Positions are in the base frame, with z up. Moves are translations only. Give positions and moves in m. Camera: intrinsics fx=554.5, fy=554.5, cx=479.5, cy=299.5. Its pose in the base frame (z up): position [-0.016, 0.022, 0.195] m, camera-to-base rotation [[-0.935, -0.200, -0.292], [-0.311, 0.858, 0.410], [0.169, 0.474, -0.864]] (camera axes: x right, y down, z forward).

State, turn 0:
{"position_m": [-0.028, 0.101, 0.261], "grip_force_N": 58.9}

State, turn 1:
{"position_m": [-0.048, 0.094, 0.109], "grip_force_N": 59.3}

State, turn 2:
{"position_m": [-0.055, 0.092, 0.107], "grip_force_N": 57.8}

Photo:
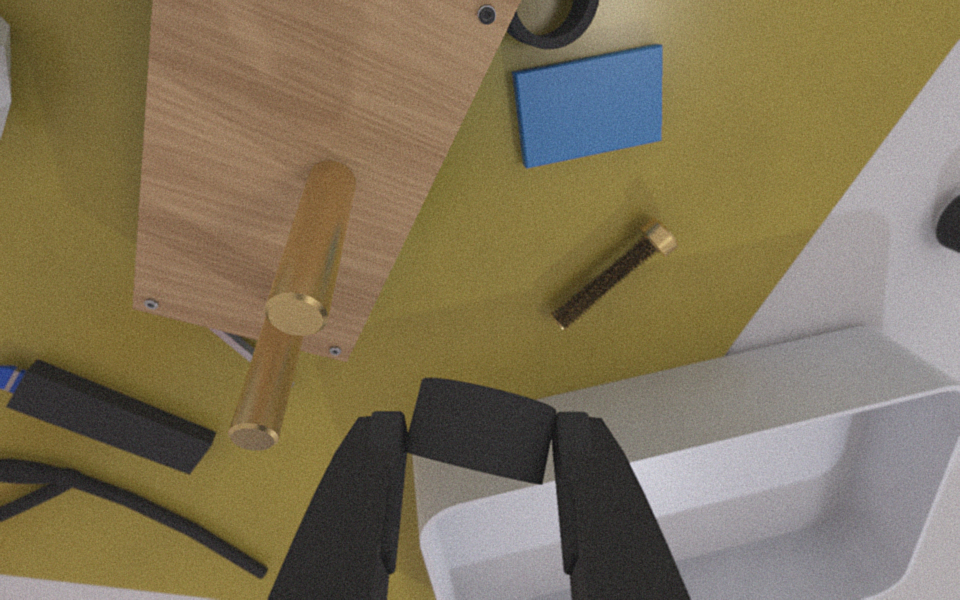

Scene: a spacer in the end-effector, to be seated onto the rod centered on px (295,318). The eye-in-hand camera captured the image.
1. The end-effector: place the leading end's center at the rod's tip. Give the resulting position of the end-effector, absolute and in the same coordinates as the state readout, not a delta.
[-0.013, 0.087, 0.099]

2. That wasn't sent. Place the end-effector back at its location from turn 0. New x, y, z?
[-0.028, 0.101, 0.261]
